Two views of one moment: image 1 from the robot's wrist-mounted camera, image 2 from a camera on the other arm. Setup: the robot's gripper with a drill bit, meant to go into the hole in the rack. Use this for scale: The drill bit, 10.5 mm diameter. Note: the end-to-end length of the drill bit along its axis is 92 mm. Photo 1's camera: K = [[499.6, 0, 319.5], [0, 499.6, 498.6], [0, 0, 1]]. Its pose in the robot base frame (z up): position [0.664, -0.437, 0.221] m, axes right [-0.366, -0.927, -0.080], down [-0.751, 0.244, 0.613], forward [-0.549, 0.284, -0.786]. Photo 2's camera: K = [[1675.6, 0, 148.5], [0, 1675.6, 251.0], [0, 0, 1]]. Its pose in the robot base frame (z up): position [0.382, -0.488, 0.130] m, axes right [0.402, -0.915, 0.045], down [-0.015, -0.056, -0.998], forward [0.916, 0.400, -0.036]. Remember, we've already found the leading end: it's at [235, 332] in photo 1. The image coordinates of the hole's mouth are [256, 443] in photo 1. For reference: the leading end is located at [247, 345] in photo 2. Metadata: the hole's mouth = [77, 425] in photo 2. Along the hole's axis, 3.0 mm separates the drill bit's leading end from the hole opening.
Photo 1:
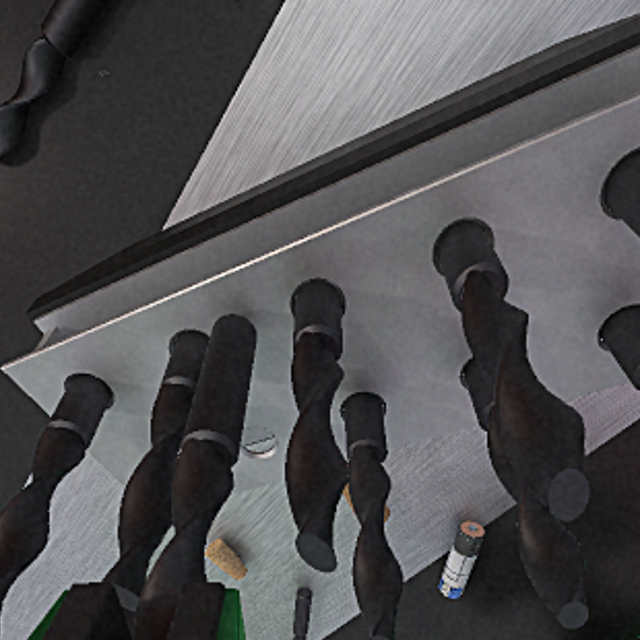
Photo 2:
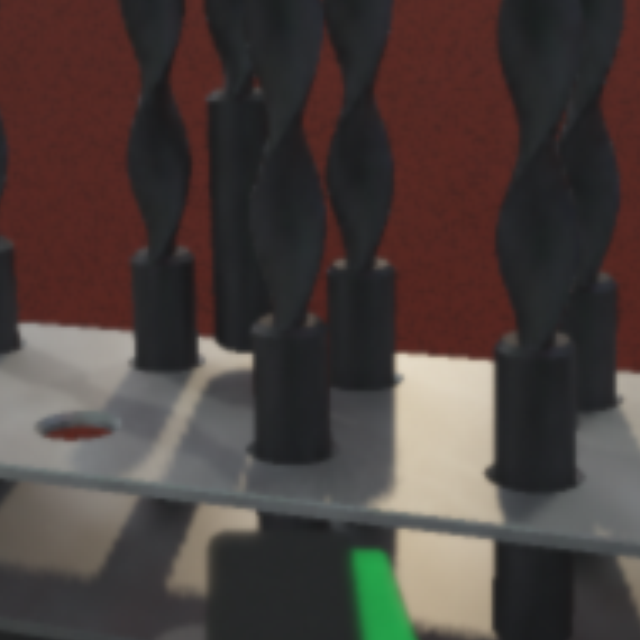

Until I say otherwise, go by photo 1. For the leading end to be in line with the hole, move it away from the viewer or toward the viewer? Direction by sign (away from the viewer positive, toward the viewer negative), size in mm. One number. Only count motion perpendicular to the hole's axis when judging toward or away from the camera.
36.8

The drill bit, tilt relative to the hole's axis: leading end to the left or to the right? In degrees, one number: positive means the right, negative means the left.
0.2

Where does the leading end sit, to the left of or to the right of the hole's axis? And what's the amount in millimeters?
9.8 mm left

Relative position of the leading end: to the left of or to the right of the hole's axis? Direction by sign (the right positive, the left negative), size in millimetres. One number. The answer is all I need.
-9.8

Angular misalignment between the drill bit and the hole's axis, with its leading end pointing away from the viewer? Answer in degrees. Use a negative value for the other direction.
0.1
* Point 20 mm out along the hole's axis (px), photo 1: [250, 493]
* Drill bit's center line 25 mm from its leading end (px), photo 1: [221, 399]
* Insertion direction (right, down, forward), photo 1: [0.00, -0.76, 0.65]
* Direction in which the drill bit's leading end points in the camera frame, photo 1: [0.00, -0.76, 0.65]
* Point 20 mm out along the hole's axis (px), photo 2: [70, 293]
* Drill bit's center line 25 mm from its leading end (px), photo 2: [242, 194]
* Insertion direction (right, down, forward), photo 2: [0.04, 0.97, 0.23]
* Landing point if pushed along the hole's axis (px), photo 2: [247, 363]
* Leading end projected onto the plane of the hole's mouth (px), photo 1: [236, 326]
